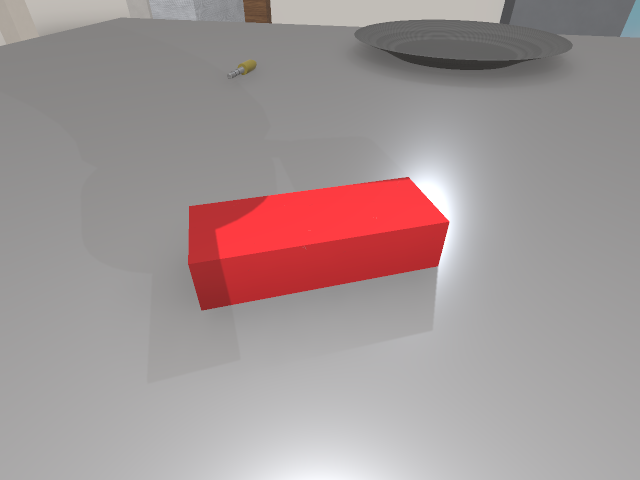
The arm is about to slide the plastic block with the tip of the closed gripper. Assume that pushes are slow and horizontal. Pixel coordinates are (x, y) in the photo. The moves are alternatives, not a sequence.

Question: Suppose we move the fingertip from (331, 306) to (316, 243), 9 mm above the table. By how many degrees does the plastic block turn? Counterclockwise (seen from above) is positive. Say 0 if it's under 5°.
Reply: 0

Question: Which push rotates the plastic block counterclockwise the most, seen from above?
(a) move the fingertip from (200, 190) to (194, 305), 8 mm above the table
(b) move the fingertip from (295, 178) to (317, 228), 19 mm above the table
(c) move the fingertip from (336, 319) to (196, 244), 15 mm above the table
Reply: (a)

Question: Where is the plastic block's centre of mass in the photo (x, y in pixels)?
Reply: (315, 236)
